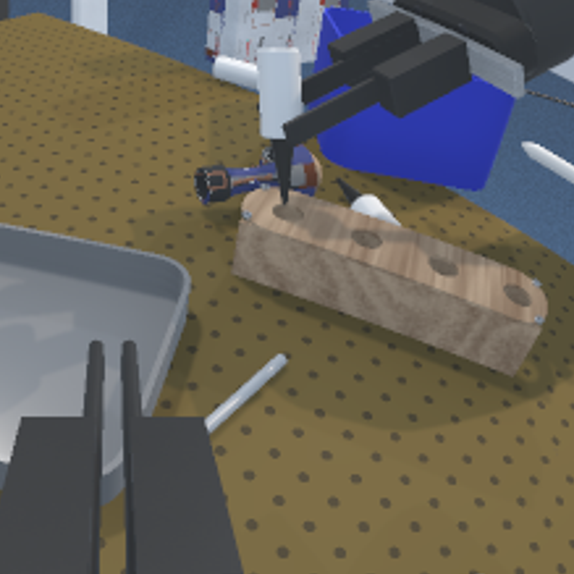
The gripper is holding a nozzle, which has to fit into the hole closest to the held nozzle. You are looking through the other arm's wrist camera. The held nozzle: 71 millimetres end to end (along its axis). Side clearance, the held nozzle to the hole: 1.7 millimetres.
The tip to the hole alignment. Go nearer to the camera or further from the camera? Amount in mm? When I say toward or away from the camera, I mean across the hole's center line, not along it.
Can't tell exactly from this view: somewhere between 7.0 mm nearer and 3.0 mm further. I'd look again from closer, or from another side.
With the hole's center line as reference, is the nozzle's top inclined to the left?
Yes
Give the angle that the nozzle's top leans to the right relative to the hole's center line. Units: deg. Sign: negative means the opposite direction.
-13
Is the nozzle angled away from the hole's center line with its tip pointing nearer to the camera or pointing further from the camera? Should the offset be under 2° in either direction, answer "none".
Nearer
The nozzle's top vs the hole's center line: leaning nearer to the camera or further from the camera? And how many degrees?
18° further
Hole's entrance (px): [288, 212]
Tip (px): [284, 204]
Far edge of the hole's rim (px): [290, 204]
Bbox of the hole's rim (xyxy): [272, 203, 304, 221]
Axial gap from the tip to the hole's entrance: 2.5 mm
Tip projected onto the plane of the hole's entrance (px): [283, 209]
